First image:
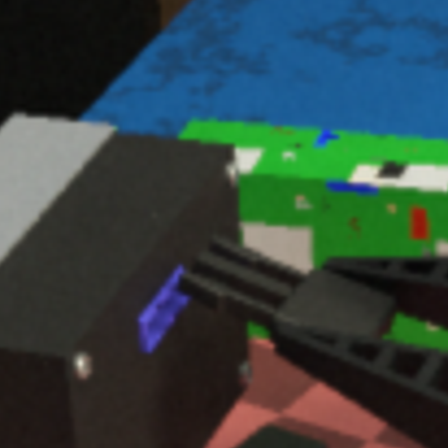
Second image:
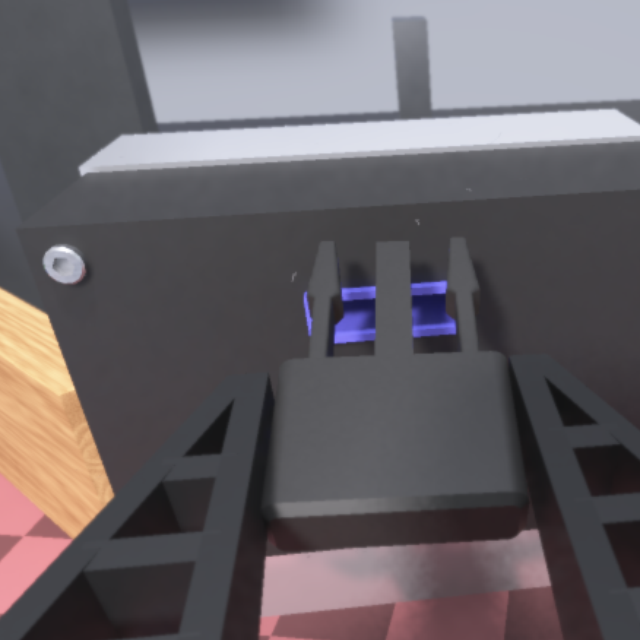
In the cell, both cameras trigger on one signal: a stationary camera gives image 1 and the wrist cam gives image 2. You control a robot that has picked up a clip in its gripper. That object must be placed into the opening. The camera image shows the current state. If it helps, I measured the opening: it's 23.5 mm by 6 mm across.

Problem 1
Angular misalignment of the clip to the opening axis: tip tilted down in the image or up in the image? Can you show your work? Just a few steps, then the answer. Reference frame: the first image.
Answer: Tip at [195, 263]
30 mm back along its center line: [312, 312]
If it were straight, that would be at [318, 278]
The difference has a component of 34.3 px down in the image
At about 4.42 px/mm, that's 34.3 / 4.42 = 7.8 mm
Its back end leans asin(7.8 / 30) = 15° that way, so its tip points up in the image
Answer: Up

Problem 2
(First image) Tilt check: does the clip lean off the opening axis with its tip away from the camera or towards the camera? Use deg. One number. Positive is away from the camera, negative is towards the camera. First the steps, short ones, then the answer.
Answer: If it were straight, the clip would be seen about 69° from end-on
It's seen about 76° from end-on
Its back end leans 76 - 69 = 7° away from the camera, so its tip points towards the camera
Answer: -7

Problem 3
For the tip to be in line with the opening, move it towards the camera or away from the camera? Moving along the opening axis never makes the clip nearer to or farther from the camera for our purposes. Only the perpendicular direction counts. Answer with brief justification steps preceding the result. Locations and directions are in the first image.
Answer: The first image: tip at [195, 263], opening at [167, 310]
The second image: tip at [393, 254], opening at [389, 314]
Let g be the gap along the axis, d the offset away from the first image's camera, and s the offset downward in the first image
s ≈ -11.6 mm
In the first image it looks 5.1 mm out along the axis: 0.93 g + 0.36 d = 5.1
In the second image it looks 1.3 mm across the axis (right is positive): 0.87 d - 0.5 s = 1.3
Solving: g = 7.5 mm, d = -5.2 mm
Answer: Away

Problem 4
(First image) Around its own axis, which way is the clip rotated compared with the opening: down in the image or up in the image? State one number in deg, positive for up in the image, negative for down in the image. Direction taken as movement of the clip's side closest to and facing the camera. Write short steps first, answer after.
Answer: Across its tip, its midline runs from [193, 272] to [197, 253]
Matched to the opening, that would run from [193, 272] to [197, 254]
So it's rolled about 1° up in the image
Answer: +1

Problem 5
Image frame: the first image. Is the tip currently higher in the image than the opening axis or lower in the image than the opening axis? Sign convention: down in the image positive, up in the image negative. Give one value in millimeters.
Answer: -11.6

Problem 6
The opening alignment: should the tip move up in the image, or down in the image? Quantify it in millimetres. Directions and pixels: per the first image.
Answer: Down, 11.6 mm
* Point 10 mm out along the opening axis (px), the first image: [207, 315]
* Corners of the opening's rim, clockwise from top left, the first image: [184, 275], [186, 297], [149, 346], [147, 323]
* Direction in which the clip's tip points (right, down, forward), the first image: [-0.90, -0.40, 0.19]
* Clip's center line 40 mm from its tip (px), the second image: [396, 479]
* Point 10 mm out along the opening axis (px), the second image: [391, 342]
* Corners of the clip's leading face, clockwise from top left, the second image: [319, 241], [465, 237], [465, 267], [323, 272]
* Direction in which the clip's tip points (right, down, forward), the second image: [-0.07, -0.75, 0.66]
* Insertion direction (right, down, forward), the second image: [-0.12, -0.54, 0.84]
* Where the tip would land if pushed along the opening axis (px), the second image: [392, 237]
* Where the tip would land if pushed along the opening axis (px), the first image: [165, 259]
